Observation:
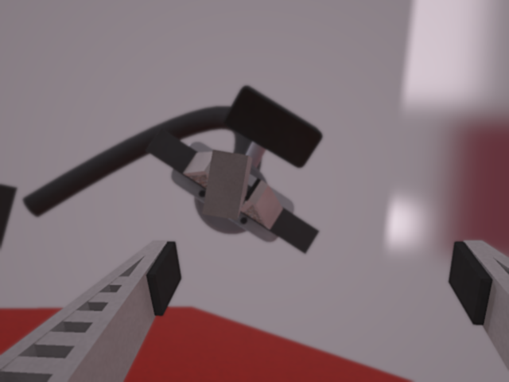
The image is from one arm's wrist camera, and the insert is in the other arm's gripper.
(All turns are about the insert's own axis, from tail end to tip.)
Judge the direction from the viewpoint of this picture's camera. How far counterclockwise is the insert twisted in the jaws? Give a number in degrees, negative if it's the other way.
23
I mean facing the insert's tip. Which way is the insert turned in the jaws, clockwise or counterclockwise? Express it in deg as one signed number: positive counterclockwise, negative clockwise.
23
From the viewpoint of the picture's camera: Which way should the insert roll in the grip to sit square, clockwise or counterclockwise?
clockwise
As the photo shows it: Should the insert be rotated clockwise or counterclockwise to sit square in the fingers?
clockwise
